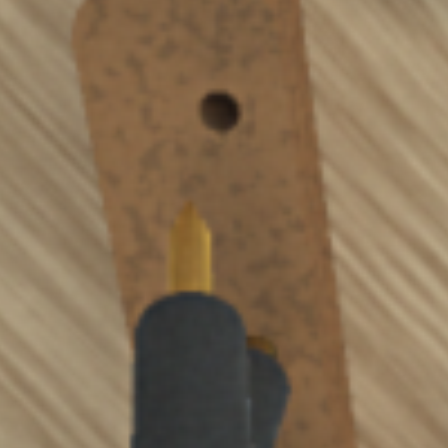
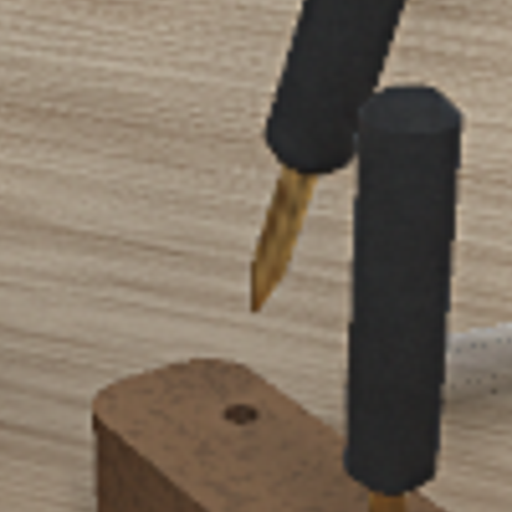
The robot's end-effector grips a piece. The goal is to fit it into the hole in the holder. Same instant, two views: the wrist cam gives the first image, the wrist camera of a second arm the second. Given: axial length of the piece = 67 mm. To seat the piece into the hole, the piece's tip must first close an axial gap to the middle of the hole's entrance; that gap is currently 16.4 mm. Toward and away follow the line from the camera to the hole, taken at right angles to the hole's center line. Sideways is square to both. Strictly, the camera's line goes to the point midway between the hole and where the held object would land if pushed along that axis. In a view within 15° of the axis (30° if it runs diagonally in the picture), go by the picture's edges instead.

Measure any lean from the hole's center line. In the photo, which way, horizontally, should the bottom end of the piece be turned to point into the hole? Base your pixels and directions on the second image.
Right
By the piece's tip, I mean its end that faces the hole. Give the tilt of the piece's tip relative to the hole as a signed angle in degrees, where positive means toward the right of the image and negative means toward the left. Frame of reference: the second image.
-15°
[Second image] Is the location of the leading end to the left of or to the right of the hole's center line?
Right
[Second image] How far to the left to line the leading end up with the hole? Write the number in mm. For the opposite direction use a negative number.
2
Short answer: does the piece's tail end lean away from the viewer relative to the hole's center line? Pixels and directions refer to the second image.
No
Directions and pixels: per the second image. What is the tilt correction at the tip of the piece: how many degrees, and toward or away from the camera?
4° toward the camera
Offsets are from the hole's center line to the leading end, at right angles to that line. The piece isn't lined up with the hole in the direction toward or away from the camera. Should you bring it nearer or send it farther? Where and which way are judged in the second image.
Farther
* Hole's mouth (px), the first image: (219, 111)
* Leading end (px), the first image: (188, 202)
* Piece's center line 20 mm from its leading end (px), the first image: (190, 317)
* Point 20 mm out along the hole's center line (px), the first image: (183, 179)
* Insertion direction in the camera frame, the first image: [0.18, -0.49, 0.85]
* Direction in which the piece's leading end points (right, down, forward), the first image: [-0.02, -0.64, 0.77]
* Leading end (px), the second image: (254, 312)
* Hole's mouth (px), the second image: (240, 414)
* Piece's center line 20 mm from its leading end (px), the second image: (300, 168)
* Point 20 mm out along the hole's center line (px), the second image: (241, 271)
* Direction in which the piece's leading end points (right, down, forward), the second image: [-0.27, 0.78, 0.57]
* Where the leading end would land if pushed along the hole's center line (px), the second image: (253, 429)
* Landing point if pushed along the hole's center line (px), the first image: (218, 145)
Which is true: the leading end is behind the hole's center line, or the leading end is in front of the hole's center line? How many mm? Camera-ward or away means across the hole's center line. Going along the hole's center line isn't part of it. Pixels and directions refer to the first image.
4 mm behind
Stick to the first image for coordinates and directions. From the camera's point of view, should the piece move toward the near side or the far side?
Toward the near side.
